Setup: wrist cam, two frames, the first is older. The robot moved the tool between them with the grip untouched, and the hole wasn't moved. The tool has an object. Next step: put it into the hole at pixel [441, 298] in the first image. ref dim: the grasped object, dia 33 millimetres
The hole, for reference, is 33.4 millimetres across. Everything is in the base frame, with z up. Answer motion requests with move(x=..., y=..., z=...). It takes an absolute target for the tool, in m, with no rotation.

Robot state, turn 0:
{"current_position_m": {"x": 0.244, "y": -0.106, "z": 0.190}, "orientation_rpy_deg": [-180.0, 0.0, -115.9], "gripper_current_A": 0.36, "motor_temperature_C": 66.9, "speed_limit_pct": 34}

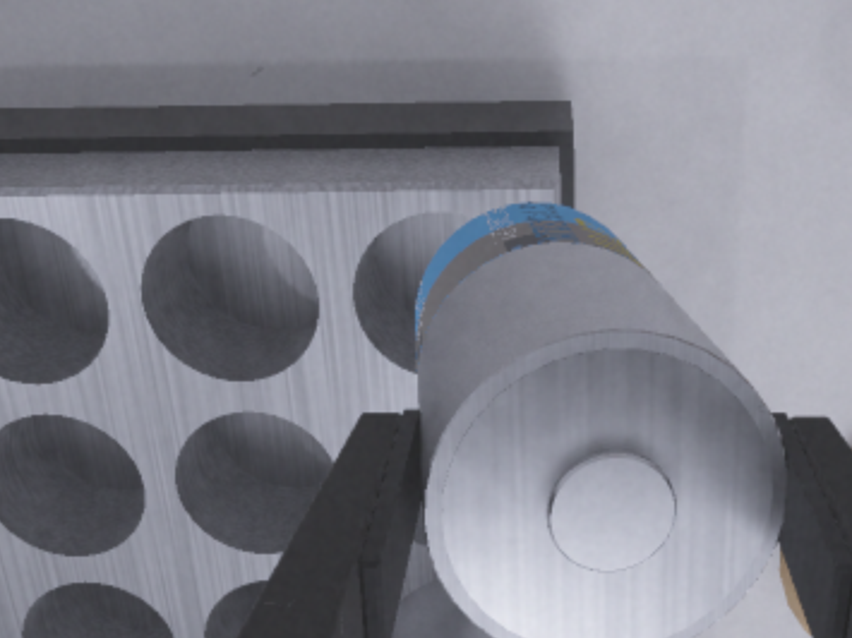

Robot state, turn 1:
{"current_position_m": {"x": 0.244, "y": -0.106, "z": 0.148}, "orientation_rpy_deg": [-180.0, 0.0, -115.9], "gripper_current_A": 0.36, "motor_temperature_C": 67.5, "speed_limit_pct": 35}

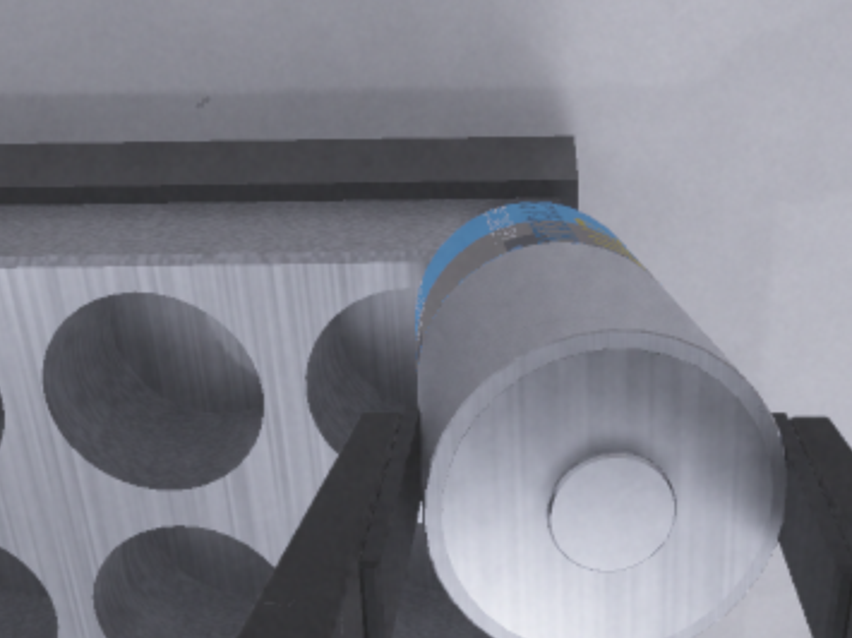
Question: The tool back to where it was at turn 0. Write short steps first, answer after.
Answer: Now at {"x": 0.244, "y": -0.106, "z": 0.148}
Move by {"x": 0.000, "y": 0.000, "z": 0.042}
x: 0.244 + 0.000 = 0.244
y: -0.106 + 0.000 = -0.106
z: 0.148 + 0.042 = 0.190
Answer: move(x=0.244, y=-0.106, z=0.190)
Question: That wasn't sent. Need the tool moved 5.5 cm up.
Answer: move(x=0.244, y=-0.106, z=0.203)
